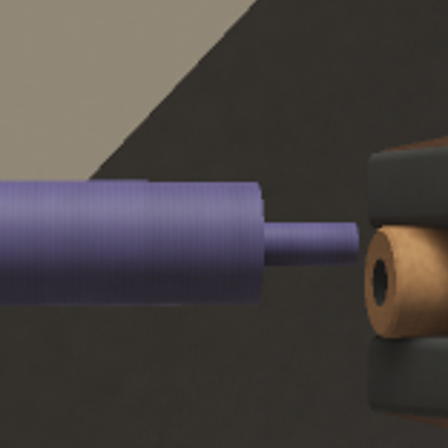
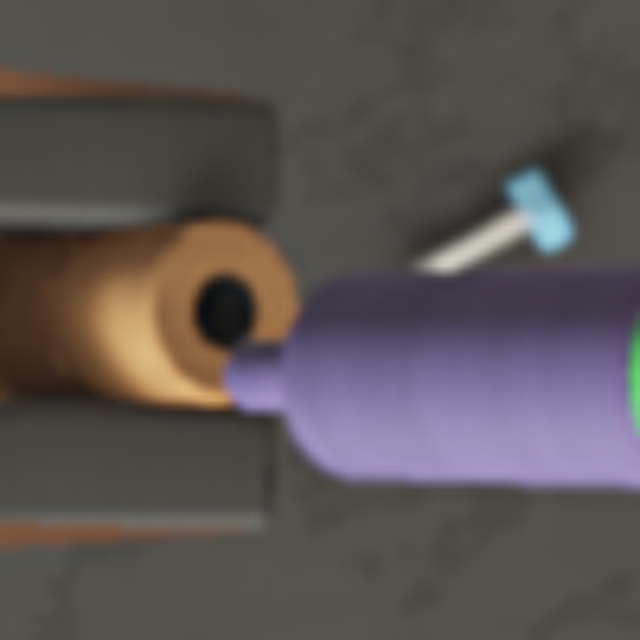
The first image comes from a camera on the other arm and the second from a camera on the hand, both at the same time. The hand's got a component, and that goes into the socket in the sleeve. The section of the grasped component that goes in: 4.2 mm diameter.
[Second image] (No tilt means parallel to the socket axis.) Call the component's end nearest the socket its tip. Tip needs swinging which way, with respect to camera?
Away from the camera.
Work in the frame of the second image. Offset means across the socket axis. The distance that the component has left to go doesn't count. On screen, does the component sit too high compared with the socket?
No
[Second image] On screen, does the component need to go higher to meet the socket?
Yes
